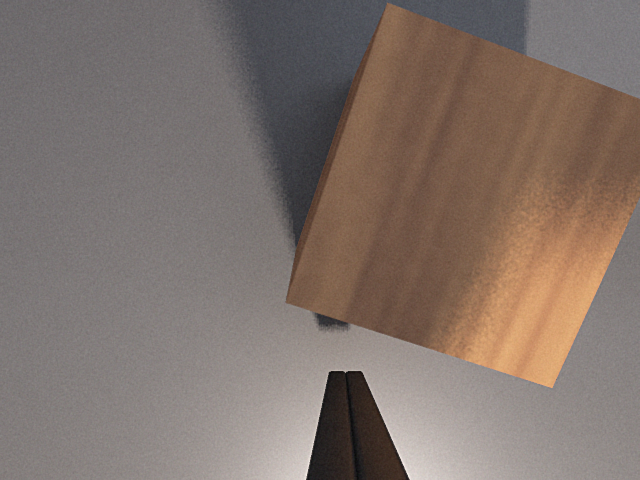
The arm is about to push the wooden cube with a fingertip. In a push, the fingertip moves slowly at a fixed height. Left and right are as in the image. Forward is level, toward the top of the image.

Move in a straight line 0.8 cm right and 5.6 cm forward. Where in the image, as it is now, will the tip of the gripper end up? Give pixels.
(377, 193)

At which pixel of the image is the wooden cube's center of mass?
(432, 200)

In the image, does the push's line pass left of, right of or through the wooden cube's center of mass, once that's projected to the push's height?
Left of it

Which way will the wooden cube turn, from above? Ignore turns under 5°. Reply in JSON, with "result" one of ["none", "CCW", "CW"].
{"result": "CW"}

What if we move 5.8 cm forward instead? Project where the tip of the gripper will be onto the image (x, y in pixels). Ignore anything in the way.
(346, 184)
